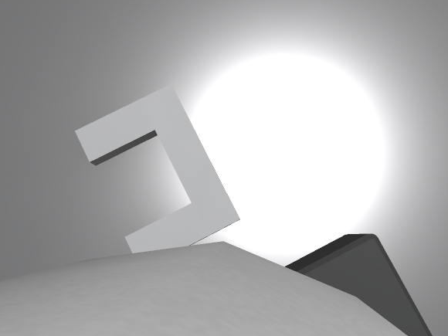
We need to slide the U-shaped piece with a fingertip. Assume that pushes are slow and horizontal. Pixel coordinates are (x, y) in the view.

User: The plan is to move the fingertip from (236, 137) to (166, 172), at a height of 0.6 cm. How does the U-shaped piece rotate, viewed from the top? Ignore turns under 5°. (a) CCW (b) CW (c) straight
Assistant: c
